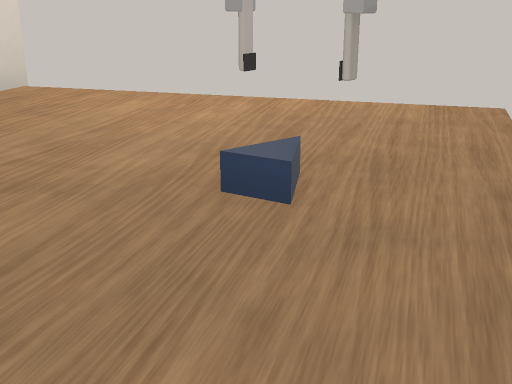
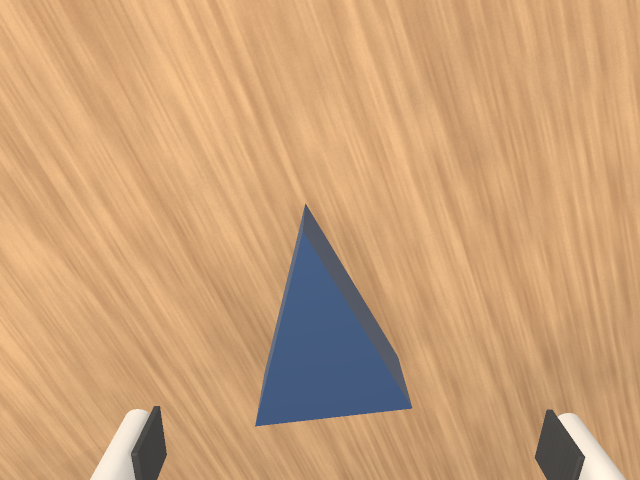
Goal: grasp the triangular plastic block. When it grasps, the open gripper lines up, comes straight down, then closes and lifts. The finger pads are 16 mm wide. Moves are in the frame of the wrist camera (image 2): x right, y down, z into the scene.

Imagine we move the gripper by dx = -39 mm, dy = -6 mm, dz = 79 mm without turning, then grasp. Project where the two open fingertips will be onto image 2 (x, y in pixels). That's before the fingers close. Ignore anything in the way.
(139, 337) and (359, 340)

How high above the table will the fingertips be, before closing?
19 mm

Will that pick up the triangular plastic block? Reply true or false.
false

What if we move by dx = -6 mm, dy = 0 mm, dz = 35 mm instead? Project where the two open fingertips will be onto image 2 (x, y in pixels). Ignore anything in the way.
(182, 384) and (469, 387)

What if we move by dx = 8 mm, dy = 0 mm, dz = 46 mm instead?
(233, 374) and (498, 376)
